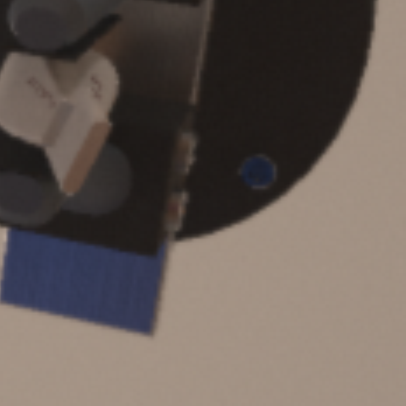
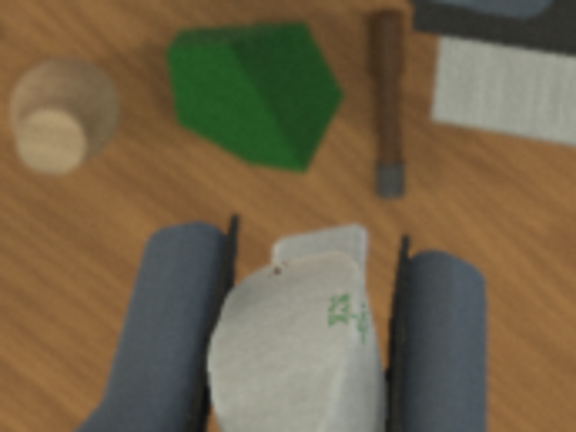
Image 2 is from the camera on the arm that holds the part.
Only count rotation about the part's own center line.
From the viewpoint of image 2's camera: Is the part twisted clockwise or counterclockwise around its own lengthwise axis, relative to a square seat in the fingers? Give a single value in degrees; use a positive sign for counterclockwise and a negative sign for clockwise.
19
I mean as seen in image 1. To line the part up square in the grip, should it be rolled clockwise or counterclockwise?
Counterclockwise
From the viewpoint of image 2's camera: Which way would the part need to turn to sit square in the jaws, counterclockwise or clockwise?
Clockwise
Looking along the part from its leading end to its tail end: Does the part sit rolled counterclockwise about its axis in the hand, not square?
No
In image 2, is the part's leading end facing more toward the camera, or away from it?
Away
